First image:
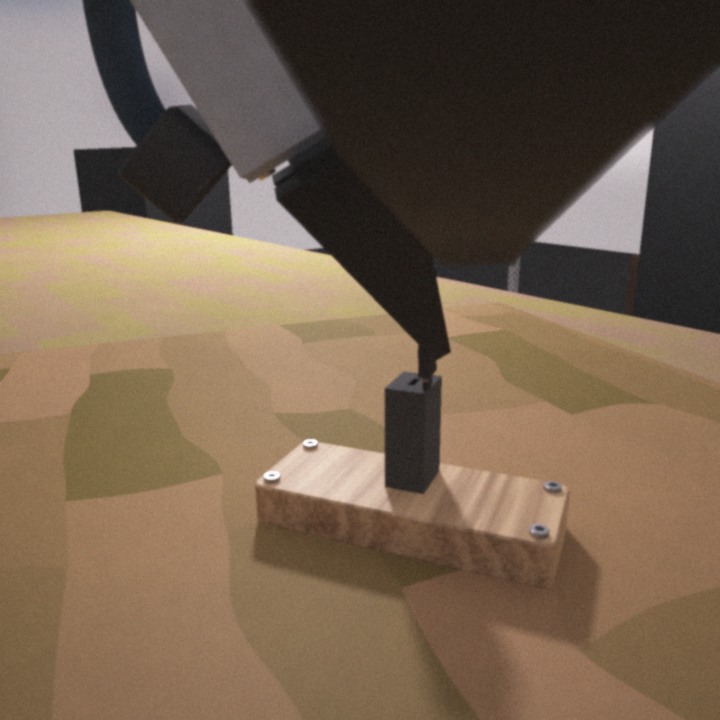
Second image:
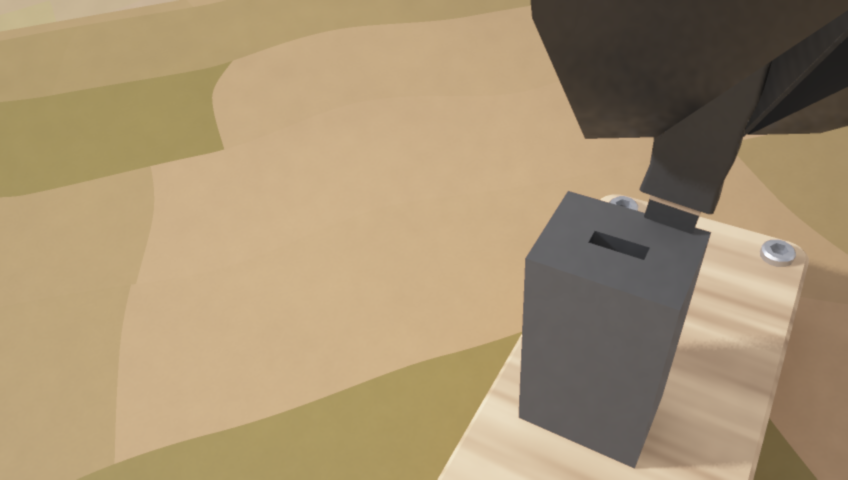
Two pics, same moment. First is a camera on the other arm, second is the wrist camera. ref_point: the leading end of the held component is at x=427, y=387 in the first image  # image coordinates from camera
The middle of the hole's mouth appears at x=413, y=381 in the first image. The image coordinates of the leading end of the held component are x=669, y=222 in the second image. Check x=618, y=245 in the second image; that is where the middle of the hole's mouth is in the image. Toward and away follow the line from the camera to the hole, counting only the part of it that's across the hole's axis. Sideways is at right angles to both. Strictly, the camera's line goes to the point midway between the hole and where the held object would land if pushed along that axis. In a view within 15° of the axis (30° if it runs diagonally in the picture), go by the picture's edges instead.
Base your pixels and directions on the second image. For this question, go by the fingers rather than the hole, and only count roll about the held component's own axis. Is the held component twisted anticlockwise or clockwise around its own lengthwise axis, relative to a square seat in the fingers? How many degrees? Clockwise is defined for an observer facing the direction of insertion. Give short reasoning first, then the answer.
Across its bottom, its midline runs from x=645, y=214 to x=693, y=230
Square in the fingers, that would run from x=644, y=222 to x=693, y=221
So it's rolled about 31° clockwise
=> 31 degrees clockwise
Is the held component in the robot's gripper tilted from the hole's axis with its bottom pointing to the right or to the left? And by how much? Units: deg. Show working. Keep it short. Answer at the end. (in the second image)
Bottom at x=669, y=222
10 mm back along its center line: x=690, y=159
If it were straight, that would be at x=684, y=158
The difference has a component of 6.6 px to the right
At about 9.29 px/mm, that's 6.6 / 9.29 = 0.7 mm
Its back end leans asin(0.7 / 10) = 4° that way, so its bottom points to the left
=> 4 degrees left
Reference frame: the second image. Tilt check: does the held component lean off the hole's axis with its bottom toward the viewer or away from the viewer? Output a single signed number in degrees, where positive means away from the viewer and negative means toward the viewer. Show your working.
Bottom at x=669, y=222
10 mm back along its center line: x=690, y=159
If it were straight, that would be at x=684, y=158
The difference has a component of 0.6 px toward the viewer
At about 5.29 px/mm, that's 0.6 / 5.29 = 0.1 mm
Its back end leans asin(0.1 / 10) = 1° that way, so its bottom points away from the viewer
=> 1
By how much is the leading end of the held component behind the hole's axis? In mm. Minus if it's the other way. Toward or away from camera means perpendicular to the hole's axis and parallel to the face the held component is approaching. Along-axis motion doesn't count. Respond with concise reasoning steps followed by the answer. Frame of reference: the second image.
The second image: bottom at x=669, y=222, hole at x=618, y=245
The first image: bottom at x=427, y=387, hole at x=413, y=381
Let g be the gap along the axis, d the offset away from the second image's camera, and s the offset to the right in the second image
s ≈ 5.3 mm
In the second image it looks 3.8 mm out along the axis: 0.72 g + 0.69 d - 0.03 s = 3.8
In the first image it looks 4.4 mm across the axis (right is positive): 0.99 d - 0.16 s = 4.4
Solving: g = 0.4 mm, d = 5.3 mm
=> 5.3
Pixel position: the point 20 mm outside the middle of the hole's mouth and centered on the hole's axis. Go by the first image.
x=414, y=323
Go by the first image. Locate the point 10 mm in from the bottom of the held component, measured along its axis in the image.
x=427, y=358
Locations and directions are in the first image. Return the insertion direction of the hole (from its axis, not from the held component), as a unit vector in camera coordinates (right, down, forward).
[0.01, 0.95, 0.30]
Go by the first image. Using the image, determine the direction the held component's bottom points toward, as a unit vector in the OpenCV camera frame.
[0.04, 0.93, 0.36]
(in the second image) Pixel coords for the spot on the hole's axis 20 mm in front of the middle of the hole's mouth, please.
x=643, y=105
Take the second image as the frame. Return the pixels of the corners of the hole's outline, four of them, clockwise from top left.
x=594, y=230, x=650, y=247, x=644, y=260, x=588, y=242
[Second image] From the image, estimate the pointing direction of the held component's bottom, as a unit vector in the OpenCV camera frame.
[0.01, 0.69, 0.72]
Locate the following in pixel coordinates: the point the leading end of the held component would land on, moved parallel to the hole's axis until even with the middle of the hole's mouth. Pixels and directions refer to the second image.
x=668, y=224
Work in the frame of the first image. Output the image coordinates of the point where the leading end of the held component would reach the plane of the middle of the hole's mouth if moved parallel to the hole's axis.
x=427, y=388
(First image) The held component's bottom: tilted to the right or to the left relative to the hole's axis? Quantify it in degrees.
1 degree right
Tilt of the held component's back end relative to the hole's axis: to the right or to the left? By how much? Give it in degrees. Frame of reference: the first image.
1 degree left
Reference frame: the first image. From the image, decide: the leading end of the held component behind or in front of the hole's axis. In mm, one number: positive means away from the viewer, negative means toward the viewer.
-6.0
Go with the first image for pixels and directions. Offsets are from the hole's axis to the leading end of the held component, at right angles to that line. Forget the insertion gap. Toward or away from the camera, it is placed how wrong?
Too much toward the camera
